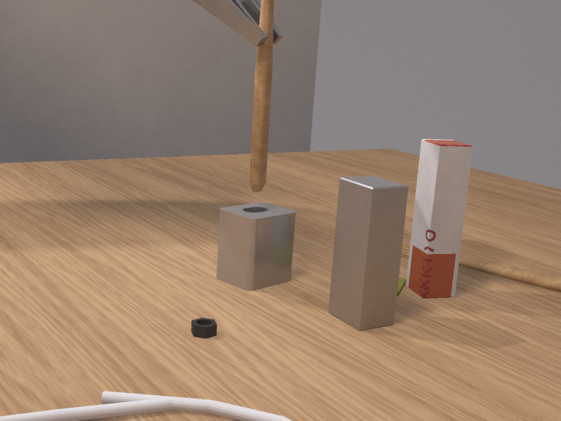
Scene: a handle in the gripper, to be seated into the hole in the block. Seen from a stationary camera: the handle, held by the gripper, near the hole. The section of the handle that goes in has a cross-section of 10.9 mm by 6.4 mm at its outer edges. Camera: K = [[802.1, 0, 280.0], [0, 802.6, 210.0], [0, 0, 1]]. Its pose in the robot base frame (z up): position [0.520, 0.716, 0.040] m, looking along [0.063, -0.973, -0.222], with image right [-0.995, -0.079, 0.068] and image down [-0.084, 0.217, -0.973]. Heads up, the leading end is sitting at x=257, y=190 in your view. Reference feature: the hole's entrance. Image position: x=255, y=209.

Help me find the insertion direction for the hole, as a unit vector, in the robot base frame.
[0.00, 0.00, -1.00]
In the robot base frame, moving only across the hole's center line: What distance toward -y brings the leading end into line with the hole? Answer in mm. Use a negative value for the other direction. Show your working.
Move to the right ≈ -0.2 mm, along [-1.00, -0.10, 0.00]
Move further from the camera ≈ 3.5 mm, along [0.10, -1.00, 0.00]
y: -0.2 × -0.1 + 3.5 × -1.0 = -3.5 mm
Answer: +3.5
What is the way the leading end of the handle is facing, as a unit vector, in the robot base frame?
[0.00, -0.08, -1.00]
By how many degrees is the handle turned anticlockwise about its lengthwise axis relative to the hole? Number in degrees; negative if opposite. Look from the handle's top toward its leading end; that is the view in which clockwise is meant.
+23
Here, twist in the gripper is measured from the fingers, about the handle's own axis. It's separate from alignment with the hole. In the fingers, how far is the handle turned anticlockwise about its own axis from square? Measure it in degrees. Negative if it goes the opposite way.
+8
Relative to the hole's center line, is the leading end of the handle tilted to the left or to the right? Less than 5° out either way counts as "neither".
neither
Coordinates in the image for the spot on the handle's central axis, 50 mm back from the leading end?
x=262, y=89
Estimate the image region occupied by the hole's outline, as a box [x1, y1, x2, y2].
[242, 206, 268, 212]
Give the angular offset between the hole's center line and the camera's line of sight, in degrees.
77°
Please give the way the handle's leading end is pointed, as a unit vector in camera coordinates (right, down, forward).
[-0.06, 0.95, 0.29]
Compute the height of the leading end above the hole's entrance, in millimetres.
10.5 mm
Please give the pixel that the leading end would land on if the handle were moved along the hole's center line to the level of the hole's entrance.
x=255, y=211
